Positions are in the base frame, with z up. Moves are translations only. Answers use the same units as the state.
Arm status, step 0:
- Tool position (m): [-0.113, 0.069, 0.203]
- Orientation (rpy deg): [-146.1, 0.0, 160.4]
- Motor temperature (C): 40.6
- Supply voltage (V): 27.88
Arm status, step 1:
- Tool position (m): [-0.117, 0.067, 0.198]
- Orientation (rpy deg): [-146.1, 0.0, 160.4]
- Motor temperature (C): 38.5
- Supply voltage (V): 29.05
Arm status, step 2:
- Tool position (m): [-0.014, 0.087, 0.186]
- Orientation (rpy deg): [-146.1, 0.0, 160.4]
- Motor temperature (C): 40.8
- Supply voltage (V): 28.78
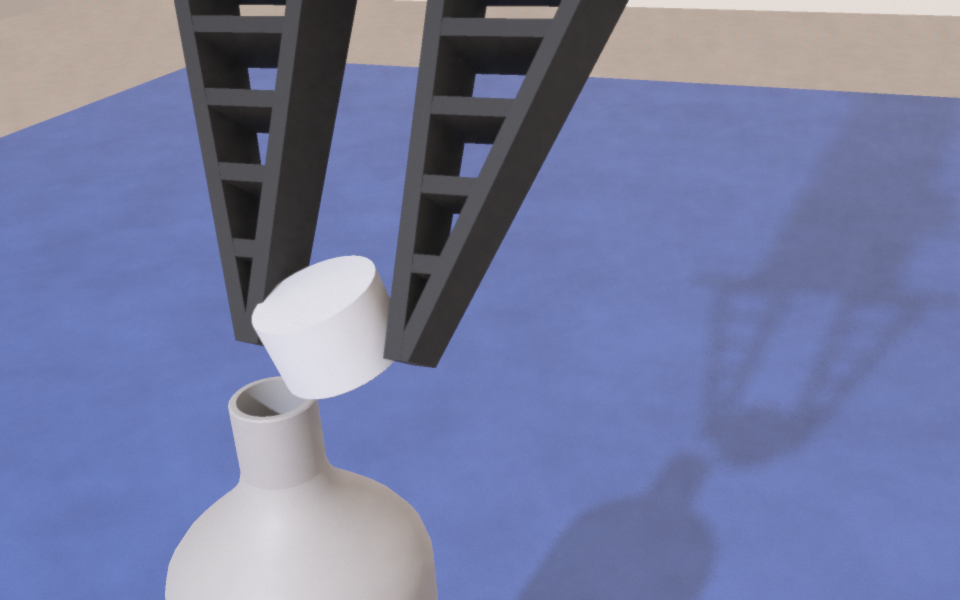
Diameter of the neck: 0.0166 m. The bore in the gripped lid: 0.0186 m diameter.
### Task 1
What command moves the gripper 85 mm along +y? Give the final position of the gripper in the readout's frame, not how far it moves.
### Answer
[-0.014, 0.172, 0.186]
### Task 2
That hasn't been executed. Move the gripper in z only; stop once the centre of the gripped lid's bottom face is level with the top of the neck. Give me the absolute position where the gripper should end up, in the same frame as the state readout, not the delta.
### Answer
[-0.014, 0.087, 0.175]
